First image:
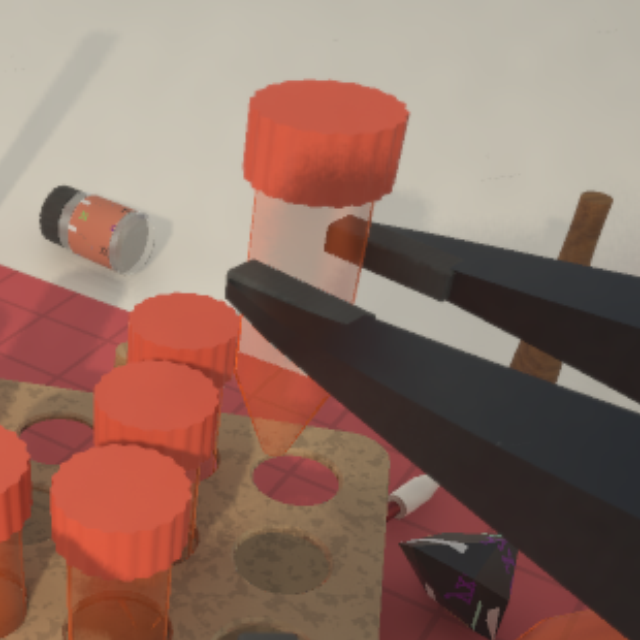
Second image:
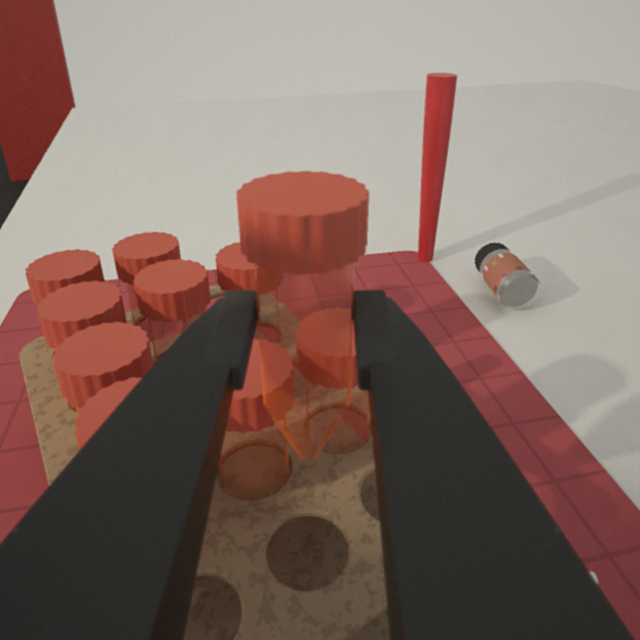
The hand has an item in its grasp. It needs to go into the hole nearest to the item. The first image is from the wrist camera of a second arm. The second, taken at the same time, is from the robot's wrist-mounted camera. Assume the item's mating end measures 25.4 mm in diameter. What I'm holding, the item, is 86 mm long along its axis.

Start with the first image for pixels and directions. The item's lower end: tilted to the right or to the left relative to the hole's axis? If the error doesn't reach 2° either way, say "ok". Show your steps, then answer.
Lower end at (274, 449)
50 mm back along its center line: (302, 270)
If it were straight, that would be at (302, 270)
The difference has a component of 0.0 px to the left
At about 4.49 px/mm, that's 0.0 / 4.49 = 0.0 mm
Its tail end leans asin(0.0 / 50) = 0° that way
So: ok
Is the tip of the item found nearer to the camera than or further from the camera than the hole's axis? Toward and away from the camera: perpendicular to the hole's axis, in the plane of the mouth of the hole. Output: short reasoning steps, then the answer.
The first image: lower end at (274, 449), hole at (281, 558)
The second image: lower end at (308, 452), hole at (307, 547)
Let g be the gap along the axis, d the offset away from the first image's camera, and s the offset to the right in the first image
s ≈ -6.9 mm
In the first image it looks 27.5 mm out along the axis: 0.74 g + 0.67 d + 0.01 s = 27.5
In the second image it looks 1.0 mm across the axis (right is positive): 0.86 d + 0.51 s = 1.0
Solving: g = 32.5 mm, d = 5.3 mm
So: further
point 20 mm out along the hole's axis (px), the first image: (292, 503)
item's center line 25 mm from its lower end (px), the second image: (307, 389)
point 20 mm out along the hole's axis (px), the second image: (306, 504)
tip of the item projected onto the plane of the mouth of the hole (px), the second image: (309, 522)
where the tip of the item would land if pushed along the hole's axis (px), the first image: (259, 541)
